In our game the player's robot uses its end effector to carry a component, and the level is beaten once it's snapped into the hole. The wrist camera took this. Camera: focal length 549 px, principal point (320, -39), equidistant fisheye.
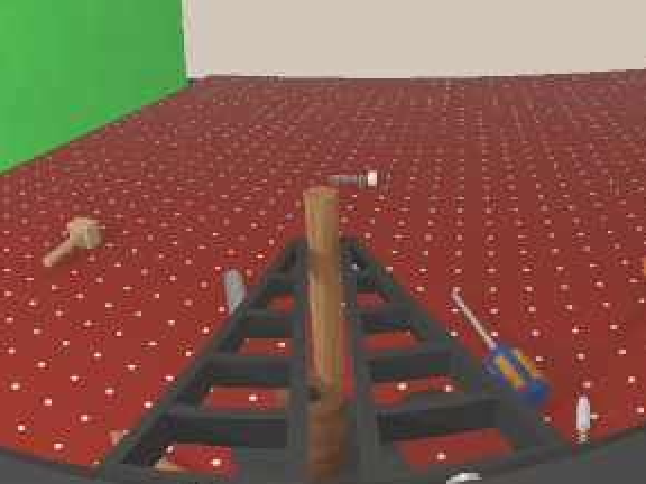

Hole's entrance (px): (310, 392)
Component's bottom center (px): (330, 380)
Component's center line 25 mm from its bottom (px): (327, 324)
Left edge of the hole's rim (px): (296, 393)
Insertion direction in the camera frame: [0.04, 1.00, 0.01]
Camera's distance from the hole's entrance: 19.2 cm
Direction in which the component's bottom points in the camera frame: [0.04, 1.00, 0.01]
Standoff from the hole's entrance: 3.6 mm
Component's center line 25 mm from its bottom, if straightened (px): (327, 324)
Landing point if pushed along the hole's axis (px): (330, 388)
